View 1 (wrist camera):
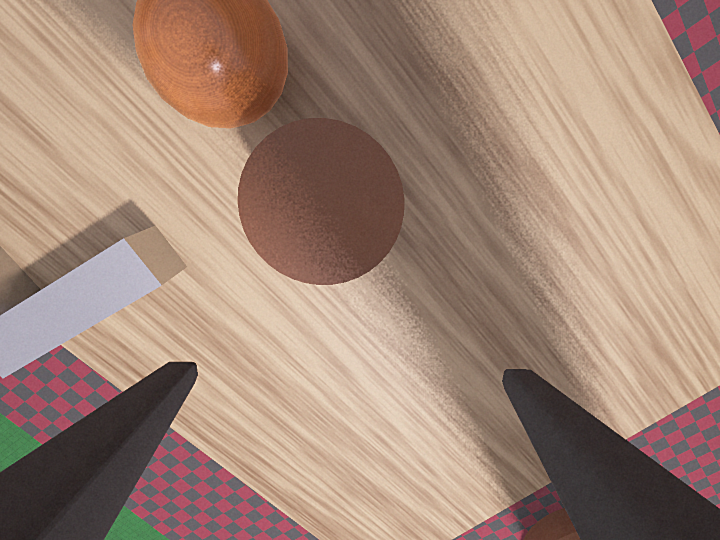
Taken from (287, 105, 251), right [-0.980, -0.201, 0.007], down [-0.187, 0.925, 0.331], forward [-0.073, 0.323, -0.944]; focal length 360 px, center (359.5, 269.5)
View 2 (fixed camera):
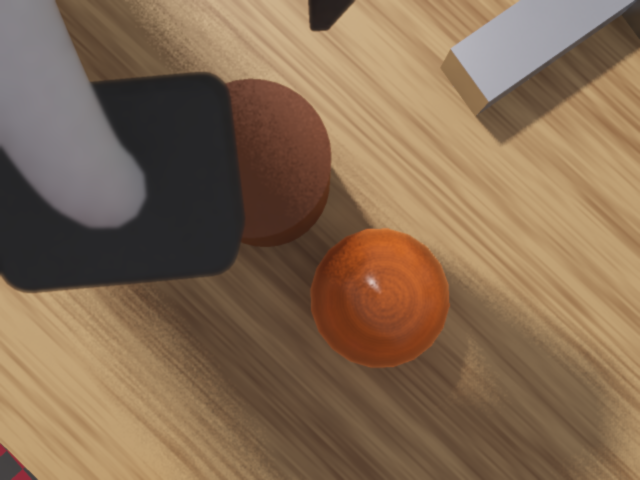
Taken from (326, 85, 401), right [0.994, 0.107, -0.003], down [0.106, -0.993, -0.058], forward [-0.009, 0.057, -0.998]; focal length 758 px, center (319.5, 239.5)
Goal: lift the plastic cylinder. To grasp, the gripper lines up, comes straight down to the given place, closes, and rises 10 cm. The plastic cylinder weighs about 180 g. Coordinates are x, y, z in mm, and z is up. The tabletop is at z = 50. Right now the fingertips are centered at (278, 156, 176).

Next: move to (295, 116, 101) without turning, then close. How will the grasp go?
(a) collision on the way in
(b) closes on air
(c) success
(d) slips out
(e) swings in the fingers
c
